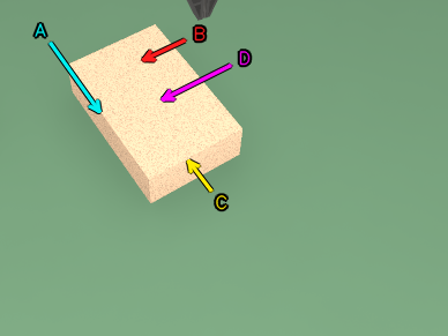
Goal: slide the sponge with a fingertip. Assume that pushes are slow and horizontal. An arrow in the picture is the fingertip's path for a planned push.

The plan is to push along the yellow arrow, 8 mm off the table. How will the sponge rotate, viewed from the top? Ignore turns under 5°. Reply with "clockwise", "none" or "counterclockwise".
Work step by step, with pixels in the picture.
The push goes from [211, 190] to [189, 161].
In the picture, it goes mostly up.
The center of mass is at [153, 109]. Projected to the push's height, it's at [153, 115].
The push's line passes through the center of mass.
Pushing up, through the center of mass, slides it with almost no turn.
Answer: none
